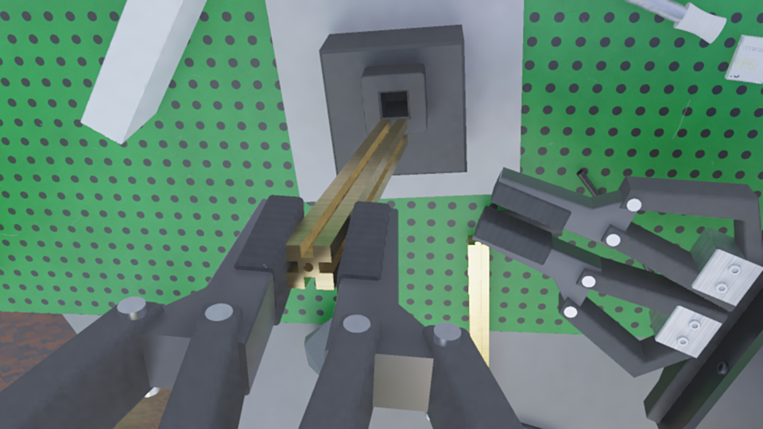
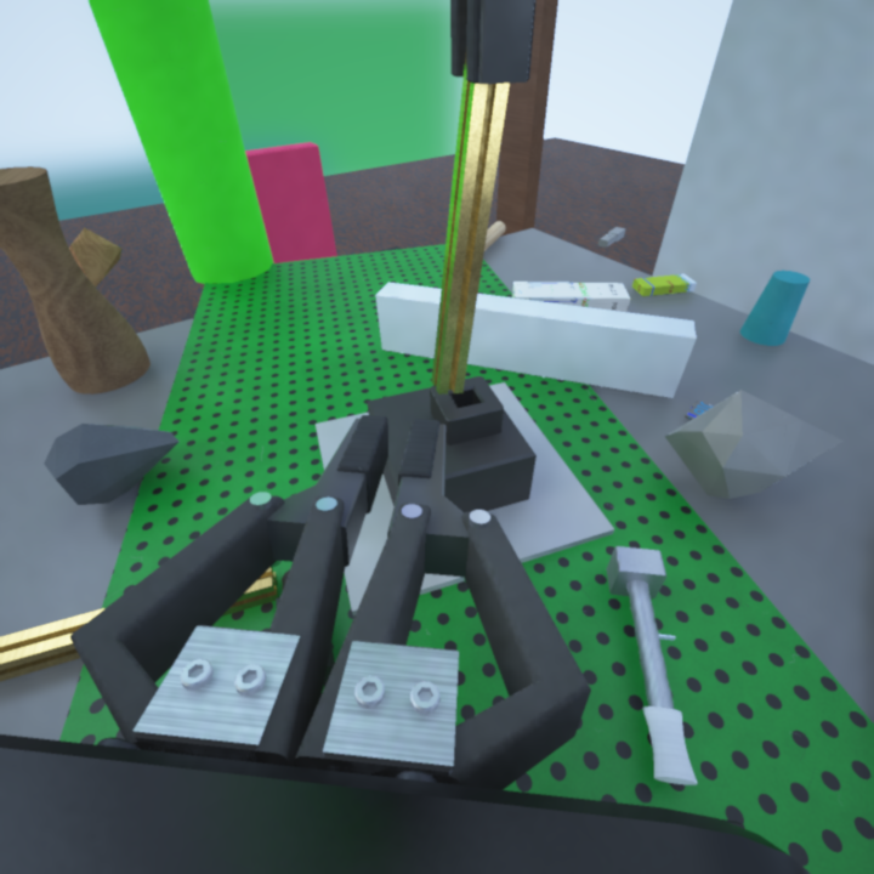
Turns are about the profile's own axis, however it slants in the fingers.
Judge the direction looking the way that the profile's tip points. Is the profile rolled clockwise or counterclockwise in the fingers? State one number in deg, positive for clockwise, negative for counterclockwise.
-6
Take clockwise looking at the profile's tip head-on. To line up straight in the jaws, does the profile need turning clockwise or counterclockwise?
counterclockwise
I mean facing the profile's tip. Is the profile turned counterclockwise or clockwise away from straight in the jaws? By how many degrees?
clockwise, 6°
